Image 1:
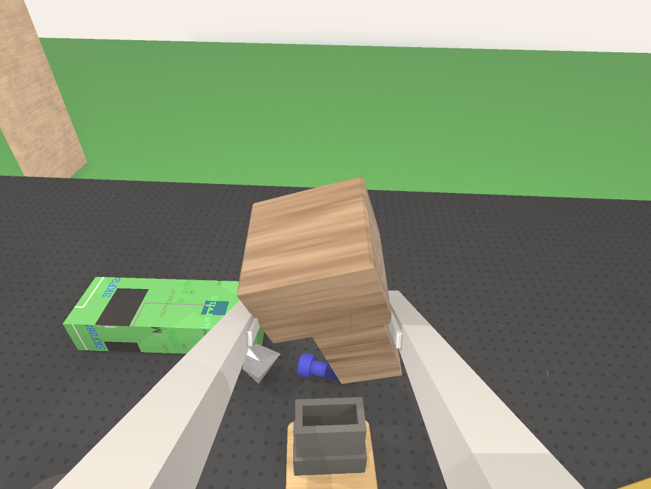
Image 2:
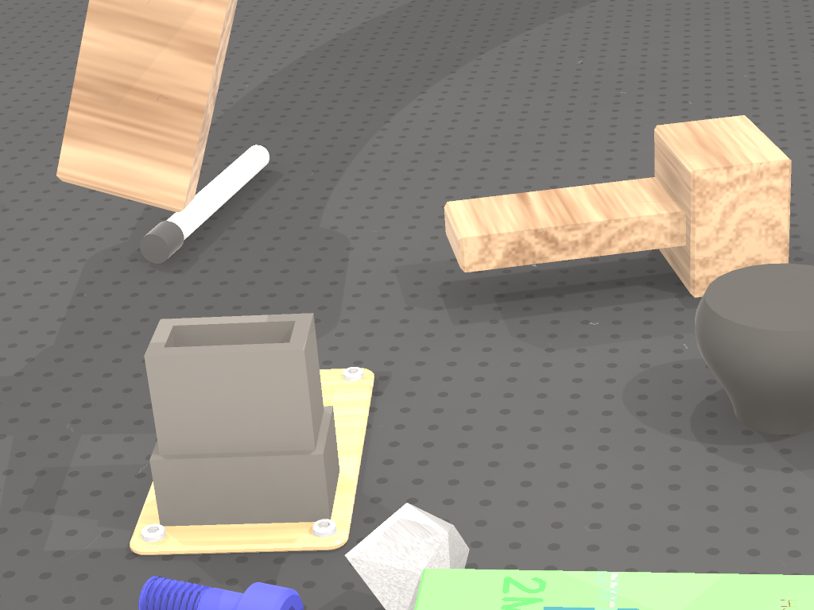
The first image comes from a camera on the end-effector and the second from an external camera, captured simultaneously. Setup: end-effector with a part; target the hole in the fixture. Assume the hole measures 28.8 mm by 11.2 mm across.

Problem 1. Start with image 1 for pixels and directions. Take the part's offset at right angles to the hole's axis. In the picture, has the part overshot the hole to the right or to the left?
It has overshot to the right.
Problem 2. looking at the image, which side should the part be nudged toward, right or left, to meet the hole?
left
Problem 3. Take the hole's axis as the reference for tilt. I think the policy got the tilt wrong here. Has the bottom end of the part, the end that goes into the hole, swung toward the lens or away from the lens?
away
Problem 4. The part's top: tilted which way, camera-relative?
Toward the camera.
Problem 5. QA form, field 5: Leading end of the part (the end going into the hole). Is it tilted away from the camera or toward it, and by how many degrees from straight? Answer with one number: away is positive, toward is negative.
10.0°
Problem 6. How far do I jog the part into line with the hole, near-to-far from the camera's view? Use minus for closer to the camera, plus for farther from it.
-4.8 mm
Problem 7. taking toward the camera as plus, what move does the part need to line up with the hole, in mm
+4.8 mm
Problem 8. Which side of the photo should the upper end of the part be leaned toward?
The right.
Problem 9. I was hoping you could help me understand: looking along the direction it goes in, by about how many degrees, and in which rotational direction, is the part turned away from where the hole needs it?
3.1° clockwise
